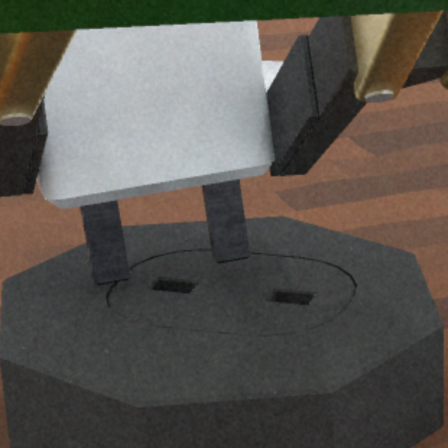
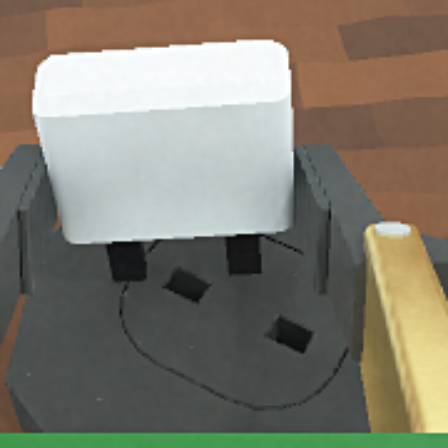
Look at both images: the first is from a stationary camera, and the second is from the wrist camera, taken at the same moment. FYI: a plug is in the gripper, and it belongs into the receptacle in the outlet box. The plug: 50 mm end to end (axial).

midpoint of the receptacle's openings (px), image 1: (232, 290)
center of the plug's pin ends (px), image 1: (172, 269)
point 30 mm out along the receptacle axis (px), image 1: (223, 130)
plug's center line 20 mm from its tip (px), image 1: (154, 161)
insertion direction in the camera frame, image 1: [0.00, 0.86, 0.51]
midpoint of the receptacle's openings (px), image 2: (237, 308)
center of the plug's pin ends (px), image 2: (187, 271)
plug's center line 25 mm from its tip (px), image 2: (174, 179)
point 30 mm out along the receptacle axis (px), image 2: (240, 215)
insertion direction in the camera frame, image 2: [0.03, 0.62, 0.79]
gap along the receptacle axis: 0.24 cm
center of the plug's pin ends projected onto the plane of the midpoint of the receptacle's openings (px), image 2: (187, 278)
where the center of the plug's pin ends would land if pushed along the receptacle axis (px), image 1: (173, 281)
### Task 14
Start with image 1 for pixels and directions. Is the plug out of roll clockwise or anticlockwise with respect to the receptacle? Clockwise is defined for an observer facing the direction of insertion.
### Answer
anticlockwise
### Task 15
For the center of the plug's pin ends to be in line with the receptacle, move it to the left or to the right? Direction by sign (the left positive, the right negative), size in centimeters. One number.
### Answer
-1.05
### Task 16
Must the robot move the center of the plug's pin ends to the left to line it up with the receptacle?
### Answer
no
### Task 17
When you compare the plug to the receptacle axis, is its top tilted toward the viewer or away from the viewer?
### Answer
away
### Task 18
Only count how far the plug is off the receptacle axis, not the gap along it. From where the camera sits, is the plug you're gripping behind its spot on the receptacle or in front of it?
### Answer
Behind
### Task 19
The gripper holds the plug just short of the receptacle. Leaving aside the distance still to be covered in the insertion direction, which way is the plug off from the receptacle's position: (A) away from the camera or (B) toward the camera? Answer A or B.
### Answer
A
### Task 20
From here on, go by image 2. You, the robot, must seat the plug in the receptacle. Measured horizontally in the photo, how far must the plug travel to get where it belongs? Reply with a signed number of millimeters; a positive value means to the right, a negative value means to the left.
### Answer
+9.5 mm
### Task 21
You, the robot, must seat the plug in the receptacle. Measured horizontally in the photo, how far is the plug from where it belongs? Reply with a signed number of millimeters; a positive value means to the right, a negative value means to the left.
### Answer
-9.5 mm
